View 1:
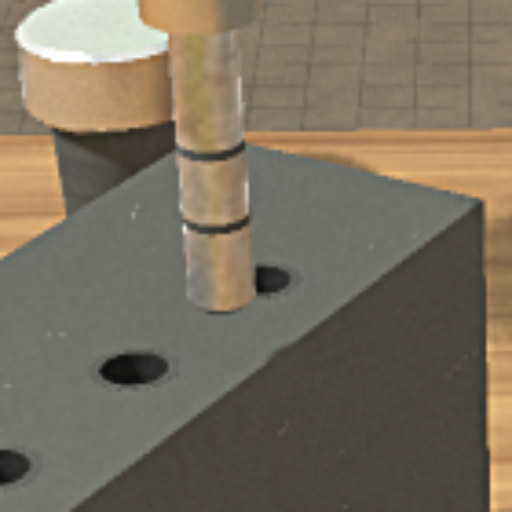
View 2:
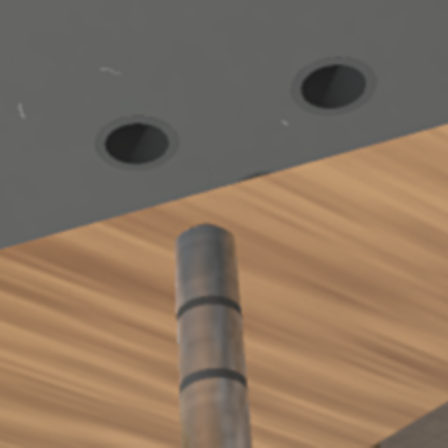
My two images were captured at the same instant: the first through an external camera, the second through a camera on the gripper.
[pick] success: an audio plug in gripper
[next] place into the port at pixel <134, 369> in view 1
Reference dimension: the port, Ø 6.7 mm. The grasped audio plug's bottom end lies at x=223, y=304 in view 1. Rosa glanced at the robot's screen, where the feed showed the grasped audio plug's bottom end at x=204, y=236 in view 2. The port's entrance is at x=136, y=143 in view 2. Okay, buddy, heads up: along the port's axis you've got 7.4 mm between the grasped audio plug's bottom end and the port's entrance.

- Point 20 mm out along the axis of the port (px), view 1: x=116, y=183
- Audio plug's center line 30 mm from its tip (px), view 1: x=200, y=11
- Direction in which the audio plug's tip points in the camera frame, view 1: [-0.01, 0.86, 0.52]
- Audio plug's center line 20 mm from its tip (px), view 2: x=215, y=422
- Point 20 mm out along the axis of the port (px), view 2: x=138, y=314
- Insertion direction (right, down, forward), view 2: [-0.07, -0.64, 0.76]
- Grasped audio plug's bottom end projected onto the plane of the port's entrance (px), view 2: x=201, y=178
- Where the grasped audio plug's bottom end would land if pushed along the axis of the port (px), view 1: x=228, y=371
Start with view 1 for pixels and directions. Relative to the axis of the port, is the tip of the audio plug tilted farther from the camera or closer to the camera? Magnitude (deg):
0.0°
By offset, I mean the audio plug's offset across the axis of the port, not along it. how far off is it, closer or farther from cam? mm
closer, 1.9 mm
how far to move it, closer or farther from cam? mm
farther, 1.9 mm
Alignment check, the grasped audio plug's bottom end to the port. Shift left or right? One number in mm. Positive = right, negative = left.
-9.0
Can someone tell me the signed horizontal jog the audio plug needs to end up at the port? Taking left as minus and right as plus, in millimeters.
-9.0 mm
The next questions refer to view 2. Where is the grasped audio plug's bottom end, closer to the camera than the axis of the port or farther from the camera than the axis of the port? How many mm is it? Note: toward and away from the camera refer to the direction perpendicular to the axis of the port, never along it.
Farther, 6.4 mm
